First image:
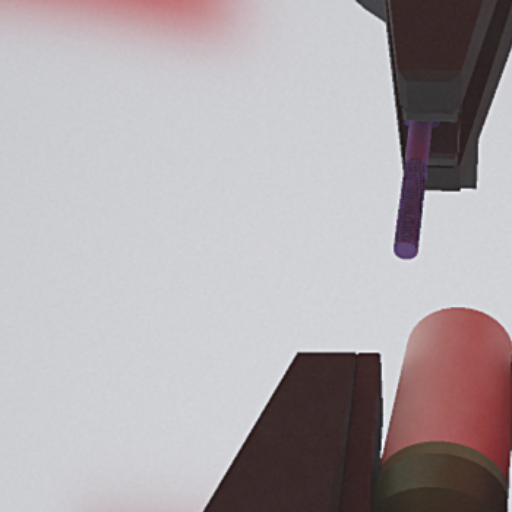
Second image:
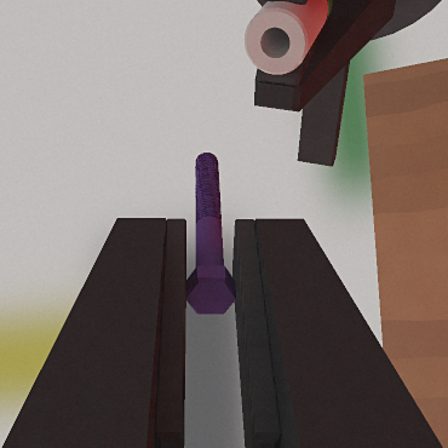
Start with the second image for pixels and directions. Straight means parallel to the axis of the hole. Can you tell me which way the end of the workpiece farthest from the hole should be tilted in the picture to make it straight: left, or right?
Left
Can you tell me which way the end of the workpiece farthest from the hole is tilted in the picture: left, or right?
Right
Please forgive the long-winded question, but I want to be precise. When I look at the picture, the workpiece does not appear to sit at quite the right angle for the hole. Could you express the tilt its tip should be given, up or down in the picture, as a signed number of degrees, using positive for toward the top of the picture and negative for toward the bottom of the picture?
-2°
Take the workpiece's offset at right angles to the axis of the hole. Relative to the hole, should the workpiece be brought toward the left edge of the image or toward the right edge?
It should be brought toward the right edge.
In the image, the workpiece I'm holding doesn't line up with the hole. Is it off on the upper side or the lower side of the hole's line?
lower
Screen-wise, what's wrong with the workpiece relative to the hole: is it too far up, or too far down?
It's too far down on the screen.
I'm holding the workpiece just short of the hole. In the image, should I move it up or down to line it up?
up
